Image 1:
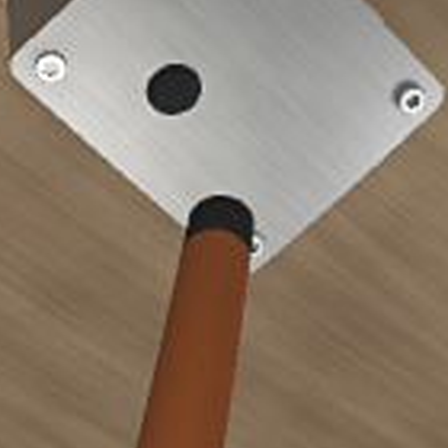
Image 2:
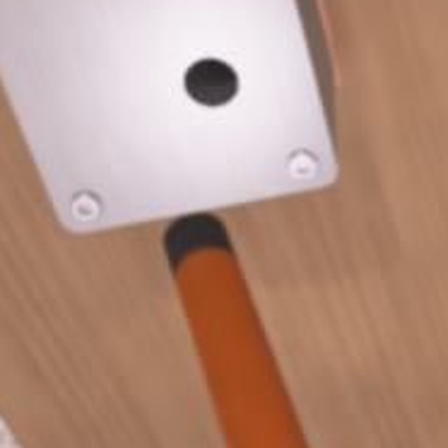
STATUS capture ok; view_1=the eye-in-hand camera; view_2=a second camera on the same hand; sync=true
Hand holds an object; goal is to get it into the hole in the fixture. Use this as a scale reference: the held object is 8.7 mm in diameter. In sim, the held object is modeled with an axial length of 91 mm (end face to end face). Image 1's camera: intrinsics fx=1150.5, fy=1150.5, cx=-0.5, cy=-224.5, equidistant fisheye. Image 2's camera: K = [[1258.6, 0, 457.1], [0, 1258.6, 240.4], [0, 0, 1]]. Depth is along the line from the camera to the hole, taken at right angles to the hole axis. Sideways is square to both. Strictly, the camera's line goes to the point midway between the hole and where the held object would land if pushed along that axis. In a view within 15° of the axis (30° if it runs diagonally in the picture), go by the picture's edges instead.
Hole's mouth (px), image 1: (174, 89)
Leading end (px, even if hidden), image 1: (221, 218)
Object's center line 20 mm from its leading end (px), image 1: (206, 311)
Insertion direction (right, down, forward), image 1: [-0.02, -0.14, 0.99]
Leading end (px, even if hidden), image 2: (193, 233)
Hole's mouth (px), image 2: (211, 82)
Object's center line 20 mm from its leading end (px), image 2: (226, 330)
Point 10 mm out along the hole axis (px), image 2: (207, 111)
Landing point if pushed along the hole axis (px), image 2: (214, 85)
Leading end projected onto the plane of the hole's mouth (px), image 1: (170, 88)
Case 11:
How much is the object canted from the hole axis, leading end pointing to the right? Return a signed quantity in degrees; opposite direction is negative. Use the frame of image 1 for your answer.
16
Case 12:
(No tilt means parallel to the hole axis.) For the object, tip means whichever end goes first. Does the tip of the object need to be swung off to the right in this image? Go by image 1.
No.
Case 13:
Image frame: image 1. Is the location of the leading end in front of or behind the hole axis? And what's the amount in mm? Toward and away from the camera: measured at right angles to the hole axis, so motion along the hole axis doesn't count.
0 mm
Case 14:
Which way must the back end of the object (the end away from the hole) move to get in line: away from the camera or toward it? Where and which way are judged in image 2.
Toward it
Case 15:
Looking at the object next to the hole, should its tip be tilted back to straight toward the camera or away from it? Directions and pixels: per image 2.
Its tip should be tilted back away from the camera.
